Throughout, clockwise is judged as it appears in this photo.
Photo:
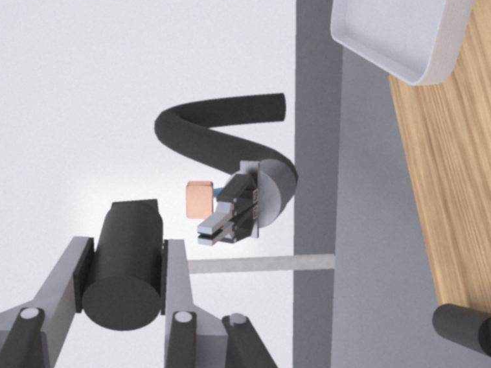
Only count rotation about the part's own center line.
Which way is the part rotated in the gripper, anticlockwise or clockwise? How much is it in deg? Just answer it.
7 deg anticlockwise

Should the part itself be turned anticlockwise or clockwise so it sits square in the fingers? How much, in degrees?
7 deg clockwise
